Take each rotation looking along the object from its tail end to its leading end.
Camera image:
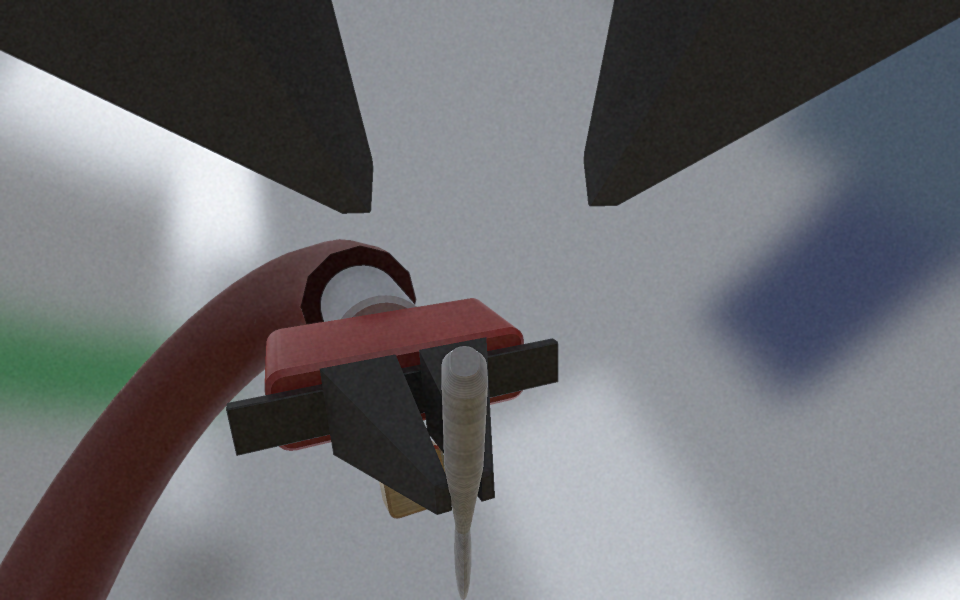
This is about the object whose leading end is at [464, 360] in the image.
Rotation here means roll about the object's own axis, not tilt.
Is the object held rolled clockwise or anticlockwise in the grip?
anticlockwise
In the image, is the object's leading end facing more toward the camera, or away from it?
toward
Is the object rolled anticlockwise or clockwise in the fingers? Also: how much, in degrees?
17.3° anticlockwise
